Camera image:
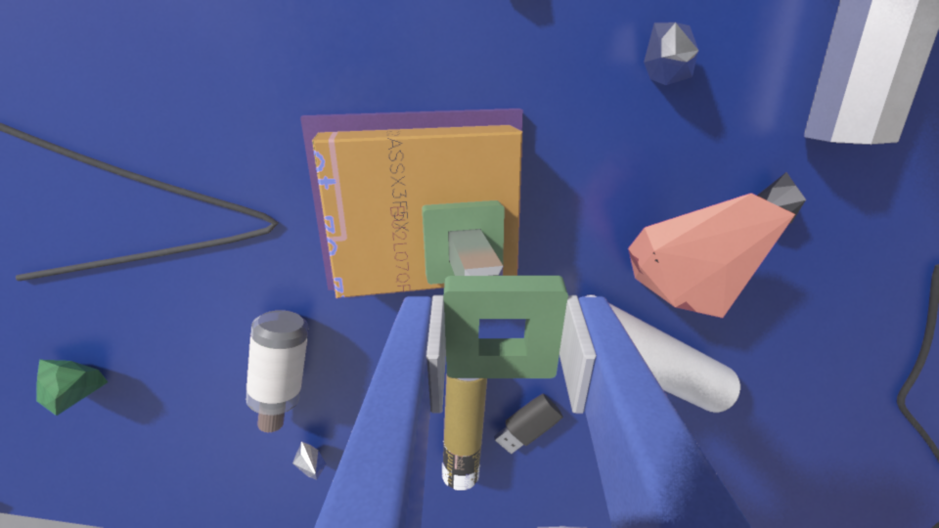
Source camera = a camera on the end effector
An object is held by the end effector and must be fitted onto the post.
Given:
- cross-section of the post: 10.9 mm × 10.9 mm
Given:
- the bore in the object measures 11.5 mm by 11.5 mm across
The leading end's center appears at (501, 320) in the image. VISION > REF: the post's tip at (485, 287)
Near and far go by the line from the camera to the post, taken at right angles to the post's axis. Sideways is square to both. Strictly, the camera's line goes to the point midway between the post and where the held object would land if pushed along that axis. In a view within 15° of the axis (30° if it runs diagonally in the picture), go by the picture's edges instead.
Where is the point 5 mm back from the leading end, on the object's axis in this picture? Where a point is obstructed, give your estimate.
(503, 334)
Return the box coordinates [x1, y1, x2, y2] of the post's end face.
[471, 274, 498, 300]
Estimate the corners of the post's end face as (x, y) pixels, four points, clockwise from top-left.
(471, 277), (498, 274), (498, 298), (472, 300)
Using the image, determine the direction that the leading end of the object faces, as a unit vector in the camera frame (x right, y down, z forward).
[0.00, -0.55, 0.83]
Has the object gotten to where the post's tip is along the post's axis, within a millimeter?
no
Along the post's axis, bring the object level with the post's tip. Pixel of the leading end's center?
(486, 287)
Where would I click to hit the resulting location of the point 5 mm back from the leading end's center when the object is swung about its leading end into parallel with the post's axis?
(507, 331)
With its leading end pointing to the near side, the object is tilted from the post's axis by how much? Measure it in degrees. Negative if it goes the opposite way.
4
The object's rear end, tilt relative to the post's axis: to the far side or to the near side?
far side
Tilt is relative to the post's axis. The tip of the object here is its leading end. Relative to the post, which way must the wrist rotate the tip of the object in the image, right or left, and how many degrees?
Left, 13 degrees
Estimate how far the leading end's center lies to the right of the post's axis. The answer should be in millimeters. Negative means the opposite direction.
0.2
